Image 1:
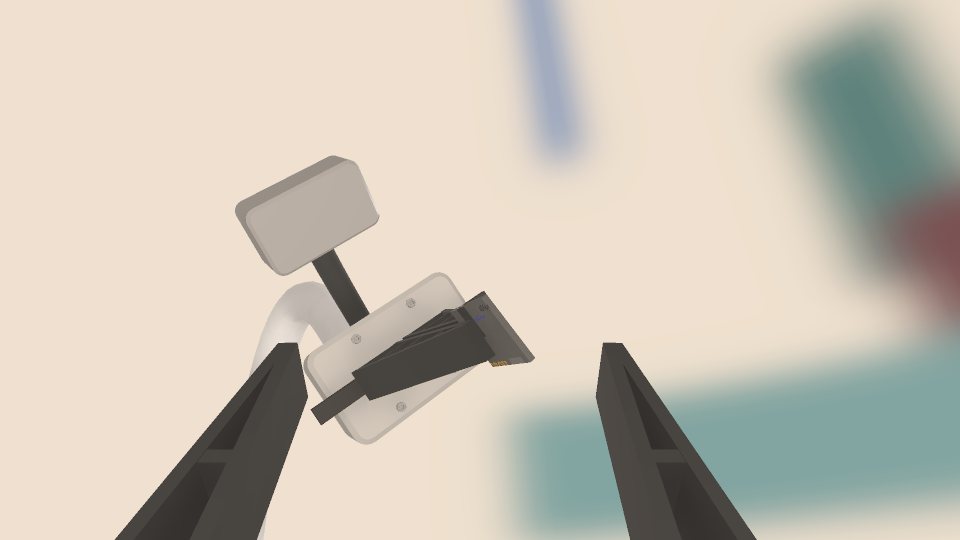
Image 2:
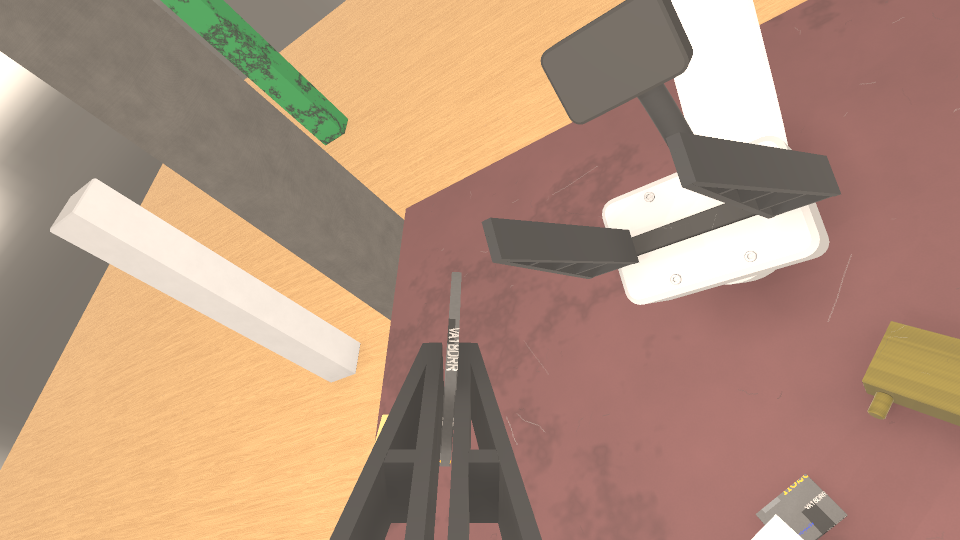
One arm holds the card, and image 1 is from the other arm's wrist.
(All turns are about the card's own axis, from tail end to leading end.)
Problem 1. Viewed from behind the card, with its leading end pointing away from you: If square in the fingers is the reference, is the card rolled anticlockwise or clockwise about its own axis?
clockwise
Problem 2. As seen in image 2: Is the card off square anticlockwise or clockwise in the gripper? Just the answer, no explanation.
clockwise
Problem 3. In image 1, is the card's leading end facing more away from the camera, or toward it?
toward
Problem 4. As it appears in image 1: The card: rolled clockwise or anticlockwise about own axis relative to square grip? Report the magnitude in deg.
anticlockwise, 4 degrees
